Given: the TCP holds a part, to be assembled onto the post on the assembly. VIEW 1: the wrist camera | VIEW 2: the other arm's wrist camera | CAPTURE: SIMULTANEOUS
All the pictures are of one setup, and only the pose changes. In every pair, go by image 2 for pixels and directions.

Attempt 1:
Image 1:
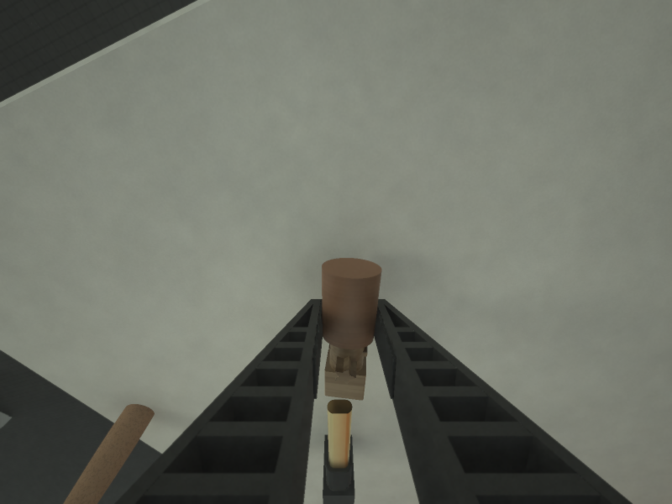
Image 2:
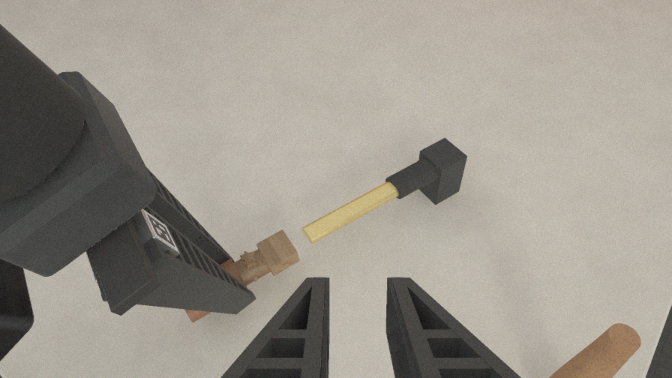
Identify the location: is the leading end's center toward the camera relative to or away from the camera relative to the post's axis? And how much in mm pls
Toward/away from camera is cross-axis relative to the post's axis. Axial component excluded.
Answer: 5.6 mm away
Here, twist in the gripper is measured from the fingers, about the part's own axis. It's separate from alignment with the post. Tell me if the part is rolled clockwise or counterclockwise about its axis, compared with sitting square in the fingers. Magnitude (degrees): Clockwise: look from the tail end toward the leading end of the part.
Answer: 6° clockwise
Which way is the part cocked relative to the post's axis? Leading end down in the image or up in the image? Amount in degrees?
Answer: 1° up
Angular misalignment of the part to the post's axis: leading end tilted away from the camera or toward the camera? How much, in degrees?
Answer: 3° toward
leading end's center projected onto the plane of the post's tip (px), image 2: (305, 237)

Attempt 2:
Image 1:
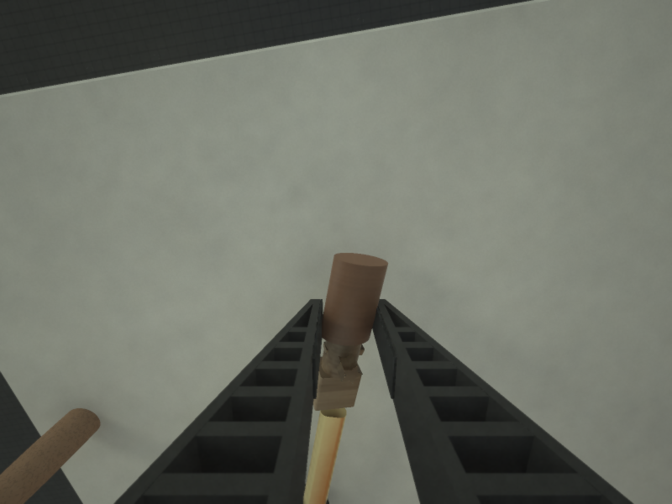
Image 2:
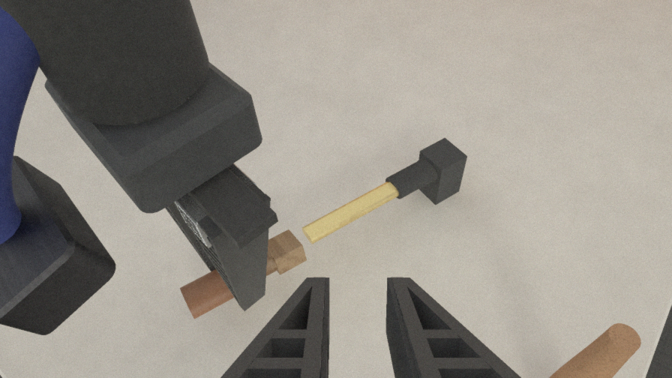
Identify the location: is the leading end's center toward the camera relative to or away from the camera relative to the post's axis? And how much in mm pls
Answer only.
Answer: 1.2 mm toward
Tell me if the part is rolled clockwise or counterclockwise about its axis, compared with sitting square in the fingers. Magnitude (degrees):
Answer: 15° counterclockwise
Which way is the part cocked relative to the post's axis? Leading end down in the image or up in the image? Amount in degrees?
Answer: 1° down
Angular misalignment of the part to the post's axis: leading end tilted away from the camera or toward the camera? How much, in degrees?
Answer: 1° away
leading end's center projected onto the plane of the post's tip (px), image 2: (309, 238)

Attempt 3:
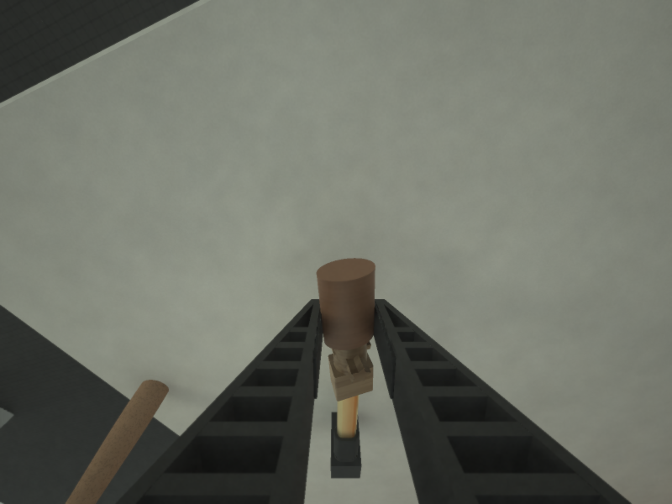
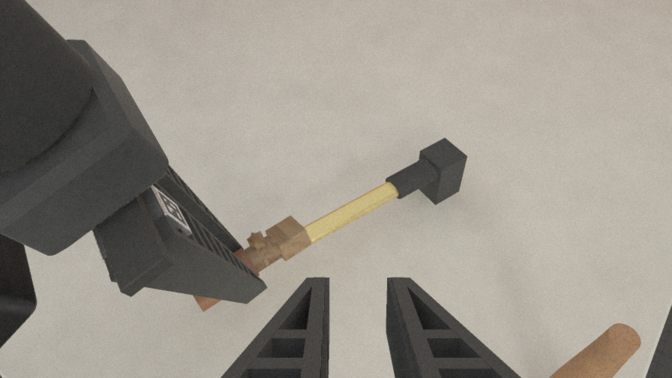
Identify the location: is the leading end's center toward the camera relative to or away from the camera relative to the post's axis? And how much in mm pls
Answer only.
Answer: 6.7 mm toward
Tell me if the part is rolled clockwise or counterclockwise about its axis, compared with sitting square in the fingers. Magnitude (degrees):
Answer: 15° counterclockwise
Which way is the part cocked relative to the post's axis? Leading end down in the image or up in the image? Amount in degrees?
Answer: 4° up
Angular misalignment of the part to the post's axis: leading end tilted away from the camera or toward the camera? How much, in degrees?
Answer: 0°
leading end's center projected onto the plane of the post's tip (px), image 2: (305, 227)
